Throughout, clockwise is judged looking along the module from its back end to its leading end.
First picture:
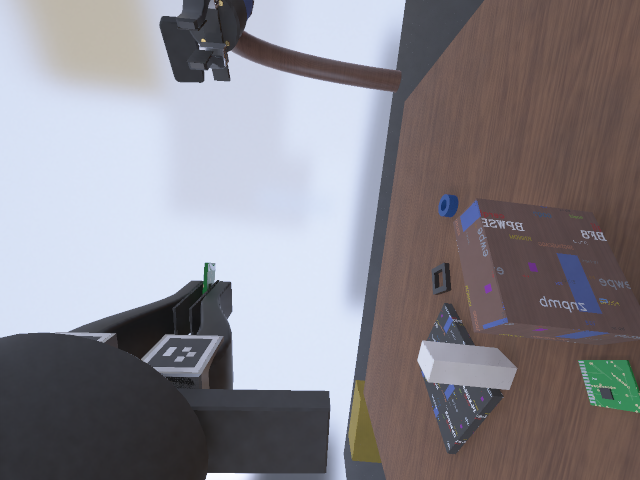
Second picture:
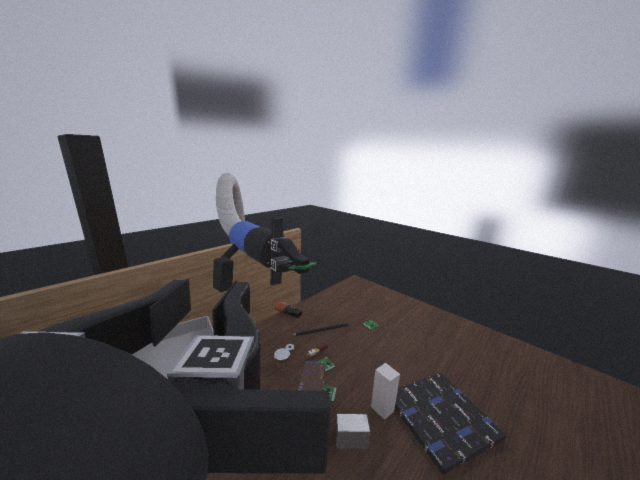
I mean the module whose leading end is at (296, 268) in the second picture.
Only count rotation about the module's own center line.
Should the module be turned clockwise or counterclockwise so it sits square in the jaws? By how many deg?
counterclockwise, 13 deg
